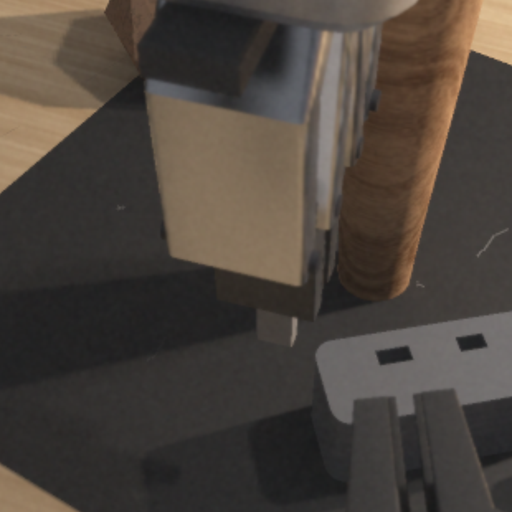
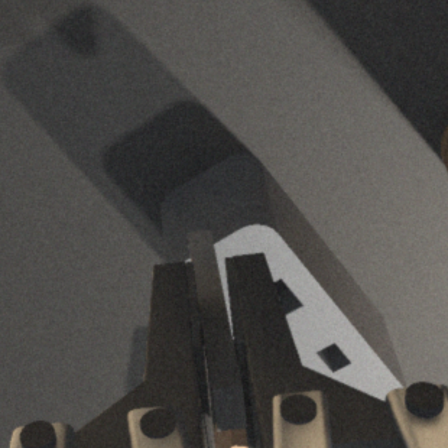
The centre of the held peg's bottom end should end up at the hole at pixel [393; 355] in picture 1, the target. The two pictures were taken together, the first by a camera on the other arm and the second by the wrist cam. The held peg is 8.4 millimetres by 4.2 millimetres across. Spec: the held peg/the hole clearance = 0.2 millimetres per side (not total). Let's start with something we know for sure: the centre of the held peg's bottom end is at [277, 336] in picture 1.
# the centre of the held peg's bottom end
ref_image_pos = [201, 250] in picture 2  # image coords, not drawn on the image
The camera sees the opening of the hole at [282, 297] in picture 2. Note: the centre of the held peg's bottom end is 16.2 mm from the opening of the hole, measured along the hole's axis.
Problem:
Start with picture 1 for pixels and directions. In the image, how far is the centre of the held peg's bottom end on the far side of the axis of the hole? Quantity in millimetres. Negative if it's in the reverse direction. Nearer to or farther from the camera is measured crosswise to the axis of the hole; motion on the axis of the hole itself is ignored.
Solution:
-10.2
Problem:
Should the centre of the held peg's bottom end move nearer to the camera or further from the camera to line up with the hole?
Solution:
Further
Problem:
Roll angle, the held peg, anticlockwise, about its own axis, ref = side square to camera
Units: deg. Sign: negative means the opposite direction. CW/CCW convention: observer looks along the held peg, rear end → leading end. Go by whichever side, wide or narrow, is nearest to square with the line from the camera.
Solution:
-16
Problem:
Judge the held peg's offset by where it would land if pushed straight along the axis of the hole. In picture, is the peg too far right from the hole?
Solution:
No
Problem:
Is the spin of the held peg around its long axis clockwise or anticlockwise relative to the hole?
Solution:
Clockwise
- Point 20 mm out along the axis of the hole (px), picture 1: [402, 304]
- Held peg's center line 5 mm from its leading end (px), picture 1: [277, 322]
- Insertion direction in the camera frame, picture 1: [-0.03, 0.63, 0.78]
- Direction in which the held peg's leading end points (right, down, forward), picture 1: [-0.02, 0.66, 0.75]
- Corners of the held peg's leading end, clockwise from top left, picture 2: [186, 232], [210, 229], [215, 267], [191, 270]
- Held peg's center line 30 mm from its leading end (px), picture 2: [222, 365]
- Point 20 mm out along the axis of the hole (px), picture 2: [297, 365]
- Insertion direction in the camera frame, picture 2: [0.01, -0.54, 0.84]
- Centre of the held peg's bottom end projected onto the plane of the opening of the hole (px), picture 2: [195, 199]
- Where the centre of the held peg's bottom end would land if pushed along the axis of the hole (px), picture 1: [276, 376]
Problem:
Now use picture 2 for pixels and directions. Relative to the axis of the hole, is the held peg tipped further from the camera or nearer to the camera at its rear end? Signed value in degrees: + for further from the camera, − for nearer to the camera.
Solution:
-1
